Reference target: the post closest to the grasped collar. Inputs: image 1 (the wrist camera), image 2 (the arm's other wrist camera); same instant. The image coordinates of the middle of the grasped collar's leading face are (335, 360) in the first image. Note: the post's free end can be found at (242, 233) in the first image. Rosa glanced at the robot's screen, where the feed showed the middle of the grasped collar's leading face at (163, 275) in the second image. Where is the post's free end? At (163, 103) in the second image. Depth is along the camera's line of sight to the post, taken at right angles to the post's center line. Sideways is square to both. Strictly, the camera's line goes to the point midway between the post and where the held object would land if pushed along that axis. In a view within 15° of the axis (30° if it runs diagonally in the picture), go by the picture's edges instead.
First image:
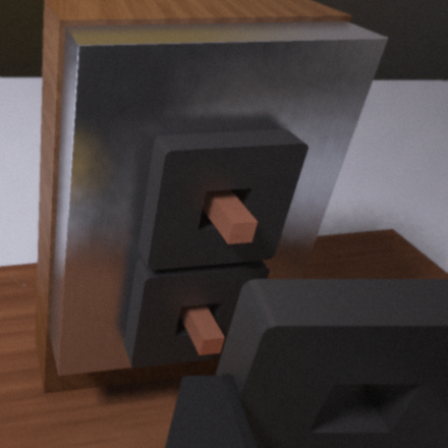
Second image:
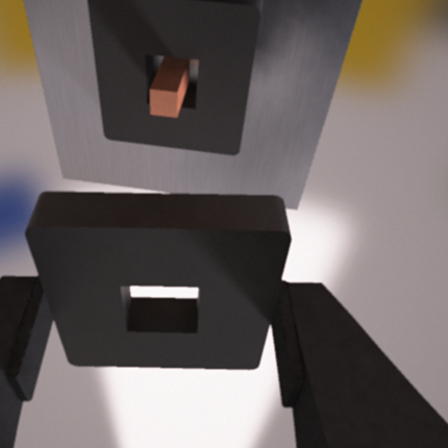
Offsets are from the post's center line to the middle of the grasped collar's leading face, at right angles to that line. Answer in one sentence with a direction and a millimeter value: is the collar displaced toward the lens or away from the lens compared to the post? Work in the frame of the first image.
It is displaced 14 mm toward the lens.
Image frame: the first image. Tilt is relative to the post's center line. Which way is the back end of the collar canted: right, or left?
It's canted left.
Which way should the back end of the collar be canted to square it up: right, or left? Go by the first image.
It should be canted right.
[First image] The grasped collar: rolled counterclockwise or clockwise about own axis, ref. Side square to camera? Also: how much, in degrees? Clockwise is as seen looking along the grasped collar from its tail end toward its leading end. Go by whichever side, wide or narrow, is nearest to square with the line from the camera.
clockwise, 33°
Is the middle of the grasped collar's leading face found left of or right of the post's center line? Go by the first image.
left
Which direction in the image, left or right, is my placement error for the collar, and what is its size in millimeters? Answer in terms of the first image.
Left, 1 mm
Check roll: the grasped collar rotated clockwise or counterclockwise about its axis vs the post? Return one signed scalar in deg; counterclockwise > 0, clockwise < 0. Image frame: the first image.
2
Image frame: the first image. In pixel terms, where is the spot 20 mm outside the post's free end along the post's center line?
(282, 283)
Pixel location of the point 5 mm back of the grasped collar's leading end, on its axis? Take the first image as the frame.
(349, 385)
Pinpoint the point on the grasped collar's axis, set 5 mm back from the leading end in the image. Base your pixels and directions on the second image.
(162, 293)
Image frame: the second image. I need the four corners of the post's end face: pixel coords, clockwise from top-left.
(149, 89), (177, 92), (177, 117), (150, 114)
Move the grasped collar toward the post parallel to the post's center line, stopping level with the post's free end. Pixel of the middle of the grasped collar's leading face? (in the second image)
(197, 139)
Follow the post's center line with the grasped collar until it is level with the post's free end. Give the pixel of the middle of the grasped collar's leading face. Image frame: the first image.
(217, 206)
